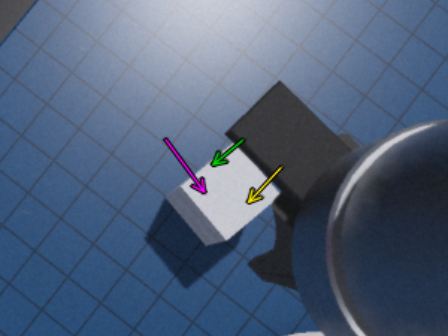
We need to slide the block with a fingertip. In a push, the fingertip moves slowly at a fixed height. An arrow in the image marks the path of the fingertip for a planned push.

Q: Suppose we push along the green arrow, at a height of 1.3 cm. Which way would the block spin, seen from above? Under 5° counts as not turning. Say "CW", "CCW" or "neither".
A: CCW
